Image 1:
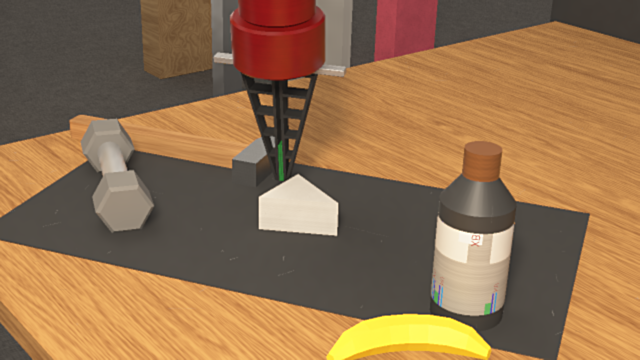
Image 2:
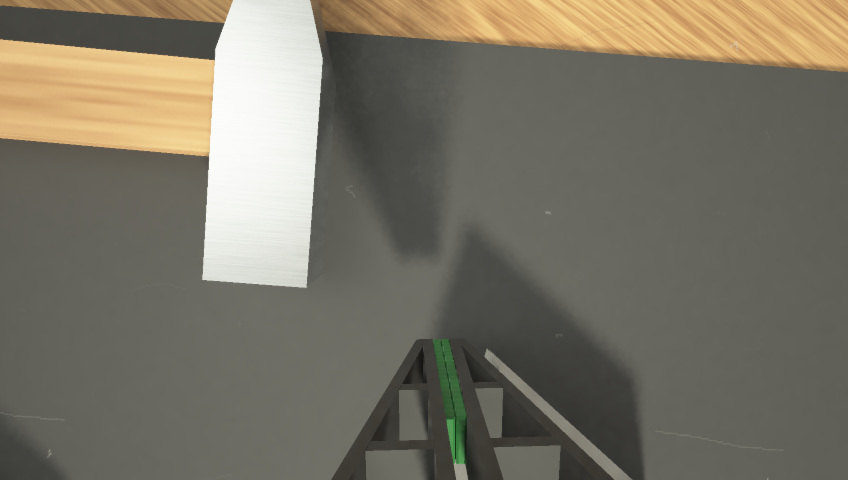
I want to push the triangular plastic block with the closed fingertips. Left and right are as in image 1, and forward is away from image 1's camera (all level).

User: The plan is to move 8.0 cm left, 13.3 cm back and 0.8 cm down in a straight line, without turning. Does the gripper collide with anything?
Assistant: No
